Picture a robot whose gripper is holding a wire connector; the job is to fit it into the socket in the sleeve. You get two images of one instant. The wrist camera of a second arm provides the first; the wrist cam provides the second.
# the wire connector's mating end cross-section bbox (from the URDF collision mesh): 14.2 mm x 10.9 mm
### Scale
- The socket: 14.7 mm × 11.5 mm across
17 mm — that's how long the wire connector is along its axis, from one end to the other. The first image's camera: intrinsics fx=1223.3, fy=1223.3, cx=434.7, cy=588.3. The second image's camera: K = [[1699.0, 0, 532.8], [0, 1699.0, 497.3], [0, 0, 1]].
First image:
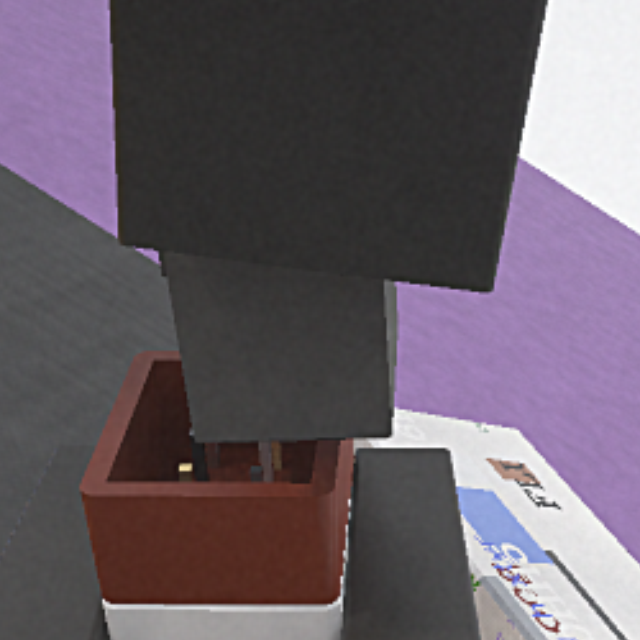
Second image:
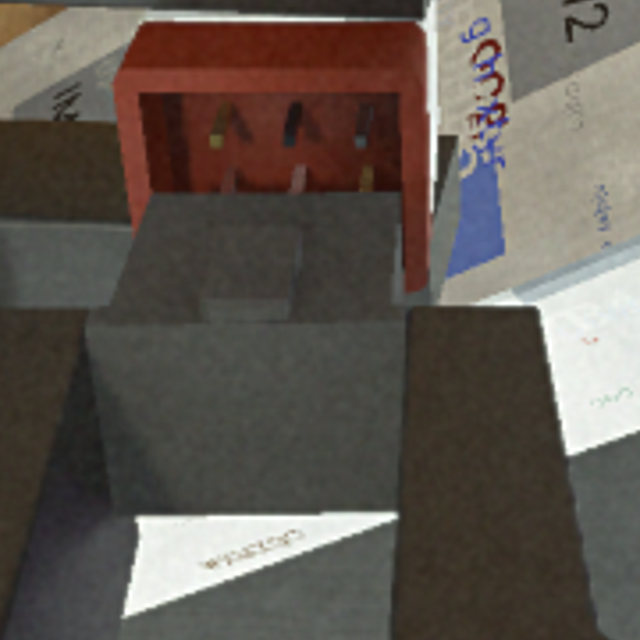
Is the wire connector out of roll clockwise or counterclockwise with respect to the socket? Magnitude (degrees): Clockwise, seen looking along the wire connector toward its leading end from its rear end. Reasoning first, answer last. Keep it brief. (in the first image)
Across its leading end, its midline runs from (213, 386) to (395, 381)
Matched to the socket, that would run from (213, 386) to (395, 381)
So it's rolled about 0°
So: 0°
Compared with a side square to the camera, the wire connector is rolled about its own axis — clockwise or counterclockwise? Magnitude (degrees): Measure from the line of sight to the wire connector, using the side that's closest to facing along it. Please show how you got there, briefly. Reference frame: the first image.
Across its leading end, its midline runs from (213, 386) to (395, 381)
Square to the camera, that would run from (212, 392) to (395, 376)
So it's rolled about 7° clockwise
So: Clockwise, 7°
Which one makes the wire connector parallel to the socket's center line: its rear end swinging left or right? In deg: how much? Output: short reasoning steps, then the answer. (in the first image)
Leading end at (304, 383)
10 mm back along its center line: (287, 219)
If it were straight, that would be at (294, 220)
The difference has a component of 6.1 px left
At about 18.34 px/mm, that's 6.1 / 18.34 = 0.3 mm
Its rear end leans asin(0.3 / 10) = 2° that way, so its leading end points right
So: Right, 2°
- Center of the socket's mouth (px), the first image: (226, 416)
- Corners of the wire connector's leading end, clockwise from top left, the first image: (229, 335), (398, 330), (392, 441), (195, 446)
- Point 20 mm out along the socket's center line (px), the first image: (187, 70)
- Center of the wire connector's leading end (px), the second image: (283, 277)
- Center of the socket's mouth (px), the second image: (276, 185)
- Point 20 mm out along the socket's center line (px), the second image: (234, 364)
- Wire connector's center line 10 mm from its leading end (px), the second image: (267, 359)
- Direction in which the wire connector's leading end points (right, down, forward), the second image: [-0.04, -0.56, 0.83]
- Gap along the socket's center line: 2.1 mm
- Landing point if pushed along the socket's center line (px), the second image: (286, 260)
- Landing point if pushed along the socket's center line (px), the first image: (306, 415)
